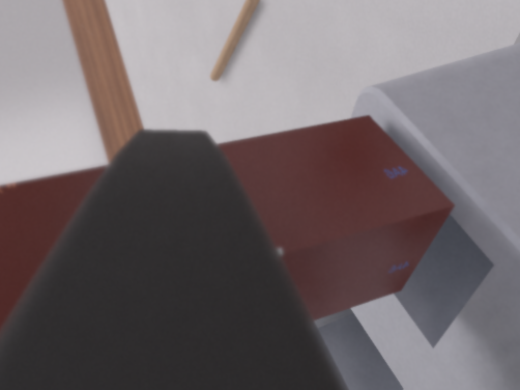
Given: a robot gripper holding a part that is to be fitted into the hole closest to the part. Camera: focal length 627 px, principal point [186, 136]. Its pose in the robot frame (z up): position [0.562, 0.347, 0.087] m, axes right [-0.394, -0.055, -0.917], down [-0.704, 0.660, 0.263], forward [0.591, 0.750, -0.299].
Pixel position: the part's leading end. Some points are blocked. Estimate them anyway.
[389, 201]

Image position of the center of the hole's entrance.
[408, 244]

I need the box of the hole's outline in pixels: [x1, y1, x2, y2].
[347, 137, 494, 348]

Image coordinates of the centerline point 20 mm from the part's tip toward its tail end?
[262, 235]

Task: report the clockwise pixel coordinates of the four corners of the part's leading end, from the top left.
[375, 122], [452, 203], [404, 280], [340, 200]

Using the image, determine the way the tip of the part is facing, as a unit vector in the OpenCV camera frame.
[0.90, -0.16, 0.40]

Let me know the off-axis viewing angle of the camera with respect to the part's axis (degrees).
50

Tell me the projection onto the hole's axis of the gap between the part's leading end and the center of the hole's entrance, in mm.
2.2

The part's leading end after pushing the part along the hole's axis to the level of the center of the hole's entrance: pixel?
[403, 196]

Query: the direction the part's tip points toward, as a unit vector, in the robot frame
[-0.01, 0.14, -0.99]

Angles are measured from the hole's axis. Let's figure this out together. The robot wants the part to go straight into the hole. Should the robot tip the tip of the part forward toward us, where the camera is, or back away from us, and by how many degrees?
Forward toward us, 7 degrees.

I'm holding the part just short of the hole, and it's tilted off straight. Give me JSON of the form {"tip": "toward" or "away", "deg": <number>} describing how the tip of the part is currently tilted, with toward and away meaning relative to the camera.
{"tip": "away", "deg": 7}

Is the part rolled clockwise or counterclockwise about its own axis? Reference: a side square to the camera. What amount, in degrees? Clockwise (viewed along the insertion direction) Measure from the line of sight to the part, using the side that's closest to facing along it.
34° counterclockwise

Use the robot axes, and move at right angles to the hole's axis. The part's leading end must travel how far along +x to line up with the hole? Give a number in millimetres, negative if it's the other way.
-4.2

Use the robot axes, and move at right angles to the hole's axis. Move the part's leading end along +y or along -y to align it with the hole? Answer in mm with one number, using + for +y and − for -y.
+5.7

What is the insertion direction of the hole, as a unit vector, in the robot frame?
[0.00, 0.00, -1.00]

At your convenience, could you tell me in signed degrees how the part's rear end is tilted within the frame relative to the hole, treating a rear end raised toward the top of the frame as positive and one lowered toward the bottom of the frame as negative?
+4°

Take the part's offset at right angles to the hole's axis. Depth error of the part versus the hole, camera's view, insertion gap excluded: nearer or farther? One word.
nearer

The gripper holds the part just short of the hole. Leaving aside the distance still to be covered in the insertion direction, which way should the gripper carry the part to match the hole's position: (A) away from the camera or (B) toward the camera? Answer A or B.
A

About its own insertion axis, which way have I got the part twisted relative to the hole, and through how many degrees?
Counterclockwise, through 3 degrees.

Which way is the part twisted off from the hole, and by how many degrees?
Counterclockwise, 3°
